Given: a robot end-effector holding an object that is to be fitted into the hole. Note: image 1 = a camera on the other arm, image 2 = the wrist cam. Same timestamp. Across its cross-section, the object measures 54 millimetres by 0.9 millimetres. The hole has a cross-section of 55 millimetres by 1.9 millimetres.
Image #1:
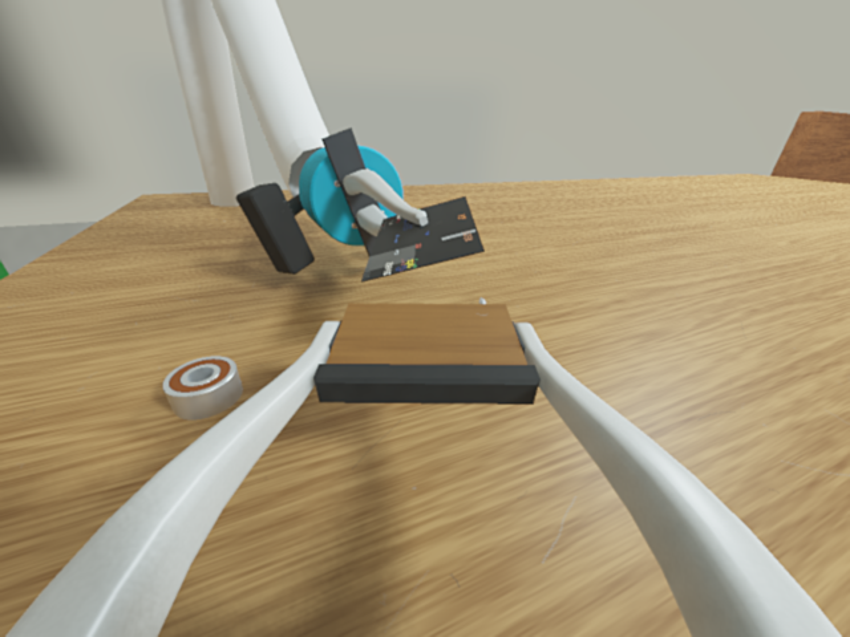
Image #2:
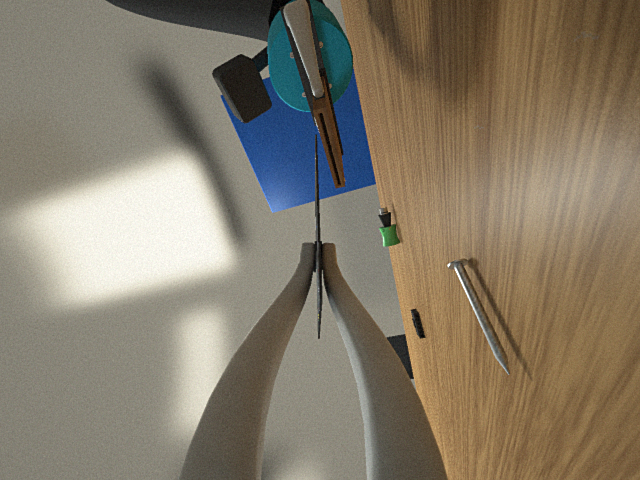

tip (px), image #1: (421, 266)
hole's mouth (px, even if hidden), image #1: (427, 311)
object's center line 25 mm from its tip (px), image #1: (422, 244)
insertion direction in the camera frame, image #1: [-0.01, 0.56, -0.83]
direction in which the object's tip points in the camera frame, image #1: [-0.01, 0.56, -0.83]
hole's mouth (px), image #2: (331, 154)
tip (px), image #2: (315, 175)
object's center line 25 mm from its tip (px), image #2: (316, 207)
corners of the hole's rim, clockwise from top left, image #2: (319, 114), (322, 113), (340, 184), (338, 184)
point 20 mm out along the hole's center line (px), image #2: (333, 176)
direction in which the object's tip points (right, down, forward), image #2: [-0.03, -0.83, 0.56]
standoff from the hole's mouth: 19.3 mm
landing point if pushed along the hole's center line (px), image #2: (315, 154)
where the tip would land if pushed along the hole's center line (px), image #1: (420, 289)
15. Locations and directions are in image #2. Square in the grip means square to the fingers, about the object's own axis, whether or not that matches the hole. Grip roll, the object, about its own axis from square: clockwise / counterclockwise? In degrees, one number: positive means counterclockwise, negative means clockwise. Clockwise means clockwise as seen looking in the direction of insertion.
-0.2
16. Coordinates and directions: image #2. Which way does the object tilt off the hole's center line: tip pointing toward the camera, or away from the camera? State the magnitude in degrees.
0.0°
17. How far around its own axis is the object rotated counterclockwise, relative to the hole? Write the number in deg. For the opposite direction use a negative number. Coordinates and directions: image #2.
-15.6
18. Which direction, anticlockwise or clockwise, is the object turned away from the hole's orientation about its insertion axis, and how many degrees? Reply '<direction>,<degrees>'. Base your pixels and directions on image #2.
clockwise,15.6
